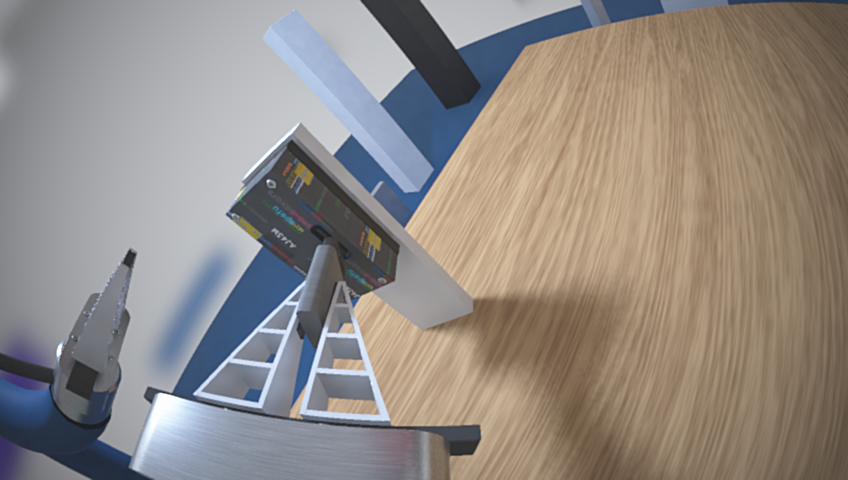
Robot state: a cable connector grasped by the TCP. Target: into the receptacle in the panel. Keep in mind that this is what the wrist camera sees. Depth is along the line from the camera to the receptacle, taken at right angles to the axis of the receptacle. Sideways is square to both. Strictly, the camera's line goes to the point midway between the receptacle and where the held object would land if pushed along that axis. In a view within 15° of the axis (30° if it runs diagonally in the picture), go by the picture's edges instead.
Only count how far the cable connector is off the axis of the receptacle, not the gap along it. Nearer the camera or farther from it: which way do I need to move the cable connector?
Nearer the camera.
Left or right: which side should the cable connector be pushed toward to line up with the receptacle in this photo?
left
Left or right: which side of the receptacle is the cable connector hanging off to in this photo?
right
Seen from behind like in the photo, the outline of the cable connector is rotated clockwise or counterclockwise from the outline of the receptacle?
clockwise
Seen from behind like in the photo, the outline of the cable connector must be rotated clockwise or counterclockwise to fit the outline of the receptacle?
counterclockwise
